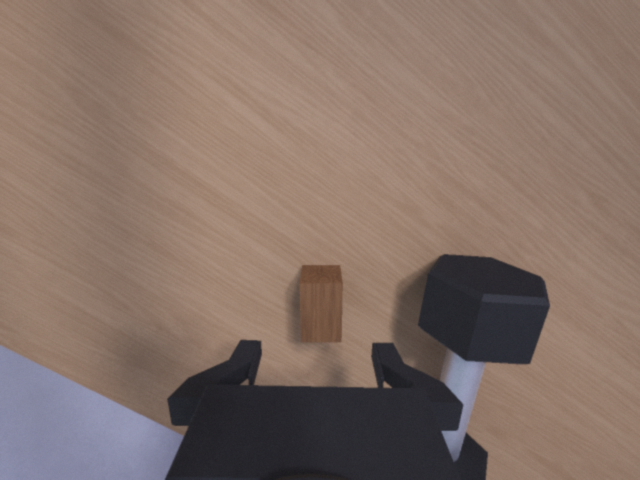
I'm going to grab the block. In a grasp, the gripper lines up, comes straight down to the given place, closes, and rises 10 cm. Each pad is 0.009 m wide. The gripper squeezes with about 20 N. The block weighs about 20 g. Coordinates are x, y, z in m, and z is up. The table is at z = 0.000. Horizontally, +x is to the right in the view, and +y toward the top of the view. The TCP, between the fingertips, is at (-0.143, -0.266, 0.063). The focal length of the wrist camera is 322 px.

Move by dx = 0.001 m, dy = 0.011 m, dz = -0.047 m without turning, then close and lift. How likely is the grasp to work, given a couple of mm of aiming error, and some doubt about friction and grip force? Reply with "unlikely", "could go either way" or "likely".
likely

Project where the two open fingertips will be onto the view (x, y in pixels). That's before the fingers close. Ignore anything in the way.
(274, 288) and (363, 289)

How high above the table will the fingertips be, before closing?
0.016 m

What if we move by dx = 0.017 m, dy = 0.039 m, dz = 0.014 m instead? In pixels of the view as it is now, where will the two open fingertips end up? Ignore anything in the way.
(289, 295) and (418, 297)

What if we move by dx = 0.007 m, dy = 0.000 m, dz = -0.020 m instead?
(279, 326) and (378, 328)
